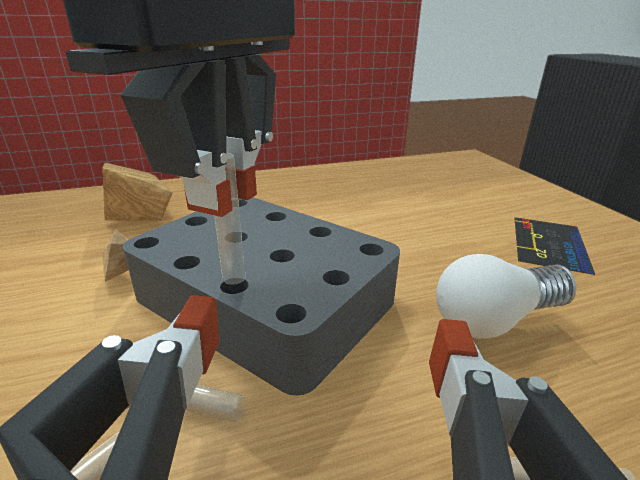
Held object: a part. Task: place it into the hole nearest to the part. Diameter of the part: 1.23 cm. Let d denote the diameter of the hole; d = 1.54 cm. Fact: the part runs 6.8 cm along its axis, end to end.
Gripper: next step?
It's lined up and straight, so push it straight in.

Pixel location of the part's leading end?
[234, 278]

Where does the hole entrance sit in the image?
[234, 285]

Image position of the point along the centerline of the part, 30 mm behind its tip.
[228, 229]

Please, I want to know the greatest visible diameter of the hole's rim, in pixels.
29 px

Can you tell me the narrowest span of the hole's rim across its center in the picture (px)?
16 px

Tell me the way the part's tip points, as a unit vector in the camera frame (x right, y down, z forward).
[-0.01, 0.87, 0.49]

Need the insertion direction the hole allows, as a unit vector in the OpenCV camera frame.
[-0.01, 0.87, 0.50]

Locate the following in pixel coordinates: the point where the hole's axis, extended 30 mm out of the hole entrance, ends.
[229, 236]

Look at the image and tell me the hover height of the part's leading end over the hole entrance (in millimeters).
4 mm

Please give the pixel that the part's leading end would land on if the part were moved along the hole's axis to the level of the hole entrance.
[234, 284]

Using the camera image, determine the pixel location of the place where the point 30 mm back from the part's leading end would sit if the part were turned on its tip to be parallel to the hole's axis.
[228, 229]

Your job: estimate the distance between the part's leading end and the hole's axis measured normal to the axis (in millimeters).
1 mm
